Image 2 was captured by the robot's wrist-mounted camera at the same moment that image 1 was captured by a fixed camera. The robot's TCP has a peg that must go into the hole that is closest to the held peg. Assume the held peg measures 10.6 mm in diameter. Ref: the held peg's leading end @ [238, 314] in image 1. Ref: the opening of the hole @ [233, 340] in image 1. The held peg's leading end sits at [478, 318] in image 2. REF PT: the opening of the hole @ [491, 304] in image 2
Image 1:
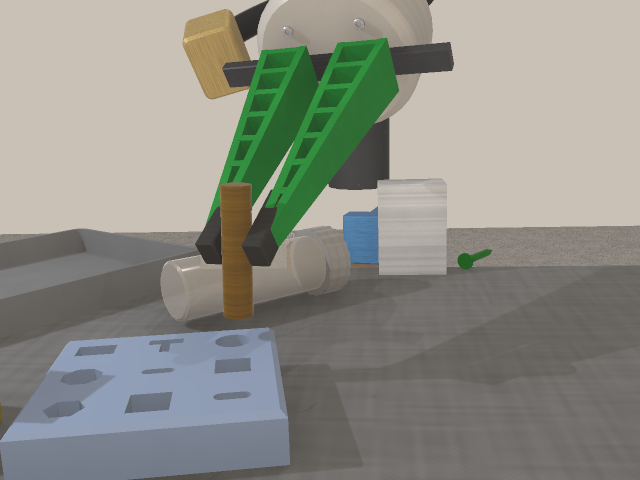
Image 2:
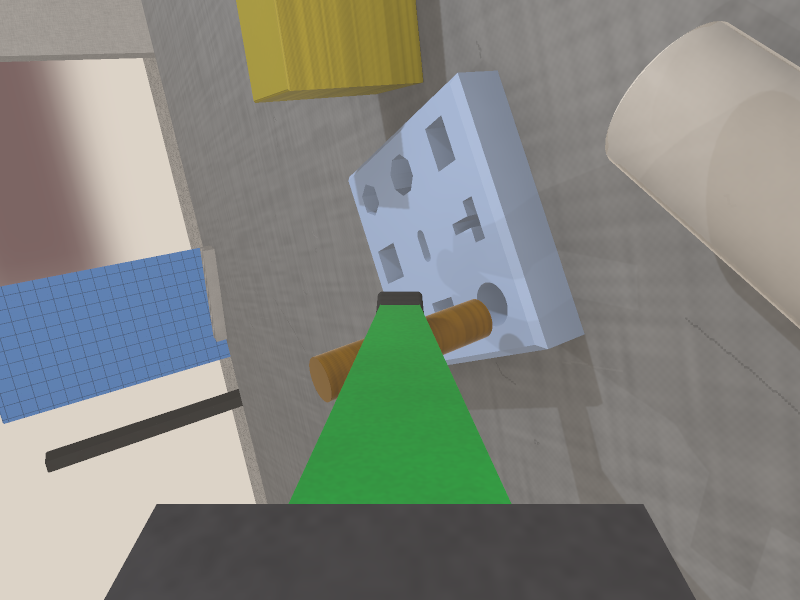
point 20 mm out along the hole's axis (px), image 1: [229, 286]
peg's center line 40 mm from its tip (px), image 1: [236, 203]
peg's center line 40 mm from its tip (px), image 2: [345, 369]
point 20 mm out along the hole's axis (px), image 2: [433, 323]
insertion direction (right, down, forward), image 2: [0.83, -0.24, 0.50]
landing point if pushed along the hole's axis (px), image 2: [502, 310]
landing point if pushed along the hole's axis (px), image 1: [239, 336]
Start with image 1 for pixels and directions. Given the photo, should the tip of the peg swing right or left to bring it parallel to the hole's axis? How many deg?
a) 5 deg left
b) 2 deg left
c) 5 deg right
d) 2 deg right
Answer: d
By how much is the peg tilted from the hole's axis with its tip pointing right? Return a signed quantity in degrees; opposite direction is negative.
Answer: -2
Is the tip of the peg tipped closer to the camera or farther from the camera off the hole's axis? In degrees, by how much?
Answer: farther, 1 deg
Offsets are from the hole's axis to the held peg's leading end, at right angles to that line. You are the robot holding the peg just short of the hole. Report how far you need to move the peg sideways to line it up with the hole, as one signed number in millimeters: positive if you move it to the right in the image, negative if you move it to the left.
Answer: -2 mm
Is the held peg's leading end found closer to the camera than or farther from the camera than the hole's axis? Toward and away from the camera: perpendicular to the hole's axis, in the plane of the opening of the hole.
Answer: farther
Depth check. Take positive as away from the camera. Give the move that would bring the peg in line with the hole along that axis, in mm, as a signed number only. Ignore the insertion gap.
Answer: -3
